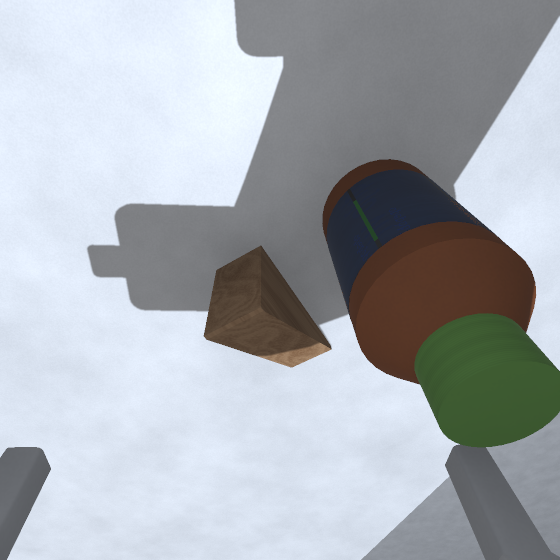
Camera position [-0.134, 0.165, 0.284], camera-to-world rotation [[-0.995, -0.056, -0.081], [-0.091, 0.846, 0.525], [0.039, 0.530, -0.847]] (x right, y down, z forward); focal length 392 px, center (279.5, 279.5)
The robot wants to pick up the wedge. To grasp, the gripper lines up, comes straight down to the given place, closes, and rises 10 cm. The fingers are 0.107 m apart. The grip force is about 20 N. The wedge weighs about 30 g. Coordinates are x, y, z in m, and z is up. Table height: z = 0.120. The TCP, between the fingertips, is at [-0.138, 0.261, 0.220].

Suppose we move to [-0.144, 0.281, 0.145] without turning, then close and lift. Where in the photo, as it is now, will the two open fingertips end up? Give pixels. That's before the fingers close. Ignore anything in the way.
[148, 333] and [382, 335]

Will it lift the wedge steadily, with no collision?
No.
